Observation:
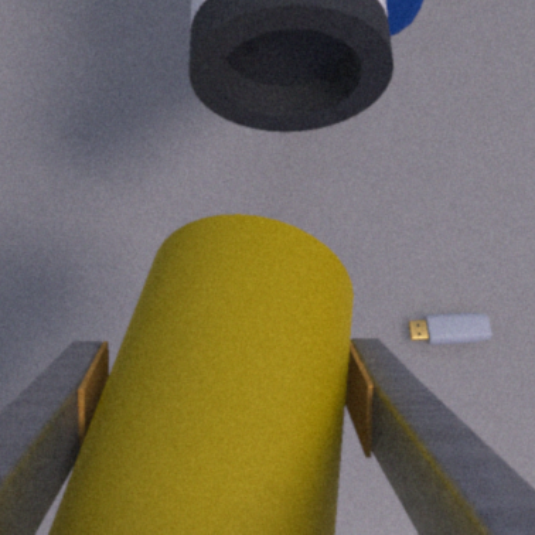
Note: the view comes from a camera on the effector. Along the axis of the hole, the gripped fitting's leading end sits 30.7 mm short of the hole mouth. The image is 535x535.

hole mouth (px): (291, 76)
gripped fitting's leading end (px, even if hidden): (258, 258)
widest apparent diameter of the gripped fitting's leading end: 99 px
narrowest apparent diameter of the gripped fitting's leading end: 68 px
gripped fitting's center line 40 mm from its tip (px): (206, 488)
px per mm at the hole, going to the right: 5.7
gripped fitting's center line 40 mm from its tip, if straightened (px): (263, 524)
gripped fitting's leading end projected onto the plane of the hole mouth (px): (256, 105)
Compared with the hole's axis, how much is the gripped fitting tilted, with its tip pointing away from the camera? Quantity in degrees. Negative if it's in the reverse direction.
22
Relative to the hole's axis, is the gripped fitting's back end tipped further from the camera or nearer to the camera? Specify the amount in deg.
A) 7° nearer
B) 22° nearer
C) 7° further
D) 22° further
B
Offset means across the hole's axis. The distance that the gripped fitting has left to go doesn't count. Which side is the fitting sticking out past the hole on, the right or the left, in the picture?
left
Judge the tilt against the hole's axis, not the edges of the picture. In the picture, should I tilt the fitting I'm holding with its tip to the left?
Yes
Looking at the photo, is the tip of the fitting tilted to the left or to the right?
To the right.
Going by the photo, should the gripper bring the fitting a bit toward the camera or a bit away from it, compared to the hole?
A bit toward the camera, 8.5 mm.
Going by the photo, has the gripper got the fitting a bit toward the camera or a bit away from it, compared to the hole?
A bit away from the camera, 8.5 mm.
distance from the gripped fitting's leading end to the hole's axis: 10.7 mm
